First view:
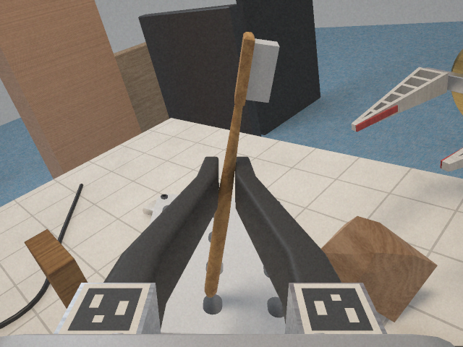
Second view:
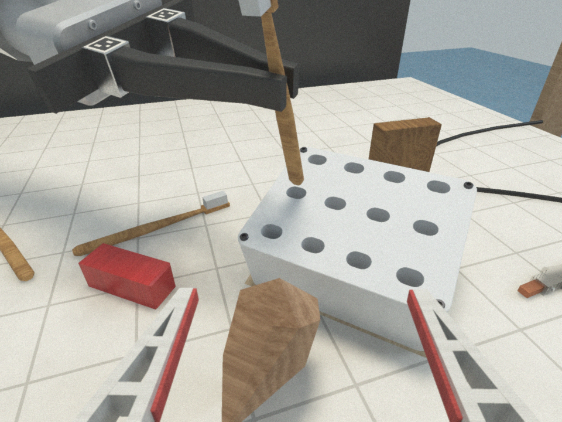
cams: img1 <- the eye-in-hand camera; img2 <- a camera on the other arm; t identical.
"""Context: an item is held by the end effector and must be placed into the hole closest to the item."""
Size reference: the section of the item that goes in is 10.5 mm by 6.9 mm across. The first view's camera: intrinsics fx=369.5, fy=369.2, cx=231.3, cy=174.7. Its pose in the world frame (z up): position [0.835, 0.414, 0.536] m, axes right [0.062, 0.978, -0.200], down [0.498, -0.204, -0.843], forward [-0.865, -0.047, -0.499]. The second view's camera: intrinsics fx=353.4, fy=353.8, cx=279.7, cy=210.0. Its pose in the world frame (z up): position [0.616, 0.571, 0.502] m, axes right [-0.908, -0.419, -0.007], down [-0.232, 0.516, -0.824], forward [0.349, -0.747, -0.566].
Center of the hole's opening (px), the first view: (212, 303)
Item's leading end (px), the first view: (210, 293)
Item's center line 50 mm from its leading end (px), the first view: (221, 220)
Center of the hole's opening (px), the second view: (296, 192)
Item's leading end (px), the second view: (297, 182)
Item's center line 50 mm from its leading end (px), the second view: (286, 122)
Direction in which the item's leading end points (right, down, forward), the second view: [0.16, 0.61, 0.77]
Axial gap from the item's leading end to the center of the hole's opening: 7.8 mm
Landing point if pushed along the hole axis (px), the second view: (298, 191)
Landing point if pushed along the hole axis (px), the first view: (209, 302)

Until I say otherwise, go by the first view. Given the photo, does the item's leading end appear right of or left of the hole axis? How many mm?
Left, 1.8 mm

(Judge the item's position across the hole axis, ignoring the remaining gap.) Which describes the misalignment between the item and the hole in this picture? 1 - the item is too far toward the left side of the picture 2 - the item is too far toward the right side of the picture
1

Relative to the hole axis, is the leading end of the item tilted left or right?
Left

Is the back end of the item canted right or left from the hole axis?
Right

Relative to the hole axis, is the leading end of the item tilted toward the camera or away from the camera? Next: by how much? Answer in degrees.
0°
